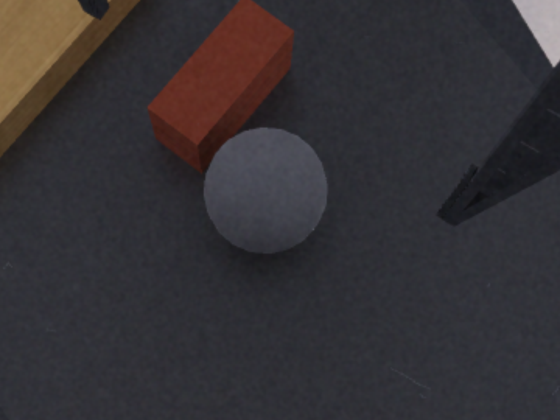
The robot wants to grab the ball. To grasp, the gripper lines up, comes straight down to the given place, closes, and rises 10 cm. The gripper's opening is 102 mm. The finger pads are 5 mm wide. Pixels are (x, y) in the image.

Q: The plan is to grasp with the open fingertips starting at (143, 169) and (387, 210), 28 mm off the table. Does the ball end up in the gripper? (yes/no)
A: yes
